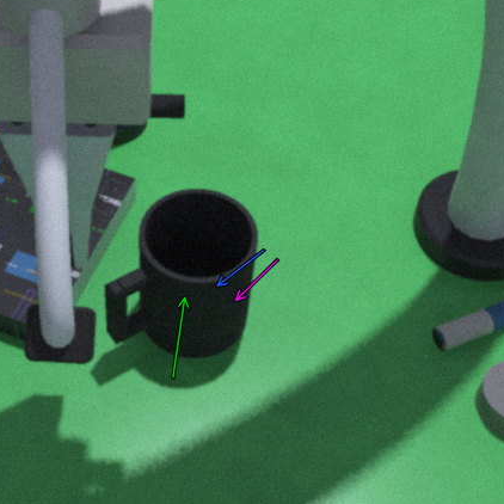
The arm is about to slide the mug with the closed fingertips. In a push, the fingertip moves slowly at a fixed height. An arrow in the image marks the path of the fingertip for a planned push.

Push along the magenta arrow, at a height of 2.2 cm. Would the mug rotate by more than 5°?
Yes.
